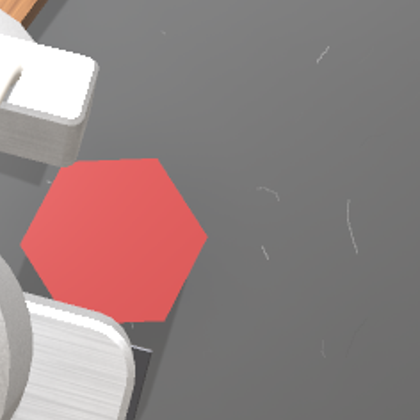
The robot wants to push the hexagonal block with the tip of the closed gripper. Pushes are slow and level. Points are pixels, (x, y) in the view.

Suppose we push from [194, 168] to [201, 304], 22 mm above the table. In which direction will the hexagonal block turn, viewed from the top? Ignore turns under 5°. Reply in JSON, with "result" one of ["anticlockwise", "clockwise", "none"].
{"result": "clockwise"}
